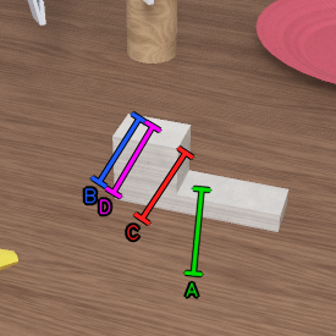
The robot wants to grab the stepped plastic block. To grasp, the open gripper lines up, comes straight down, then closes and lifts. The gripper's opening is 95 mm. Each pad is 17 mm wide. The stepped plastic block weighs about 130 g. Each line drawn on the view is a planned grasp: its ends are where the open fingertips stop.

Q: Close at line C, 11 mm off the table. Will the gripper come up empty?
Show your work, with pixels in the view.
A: Open fingertips: [142, 218] and [185, 152]
Way in: clear.
The fingers overlap it by 47 mm from their tips.
Width at the pads: 34 mm
Once gripped, the pads press on it head-on.
Weight: about 130 g
Center of mass: [176, 174], 9 mm horizontally from the middle of where it's gripped
The pads can hold that.
Answer: No.
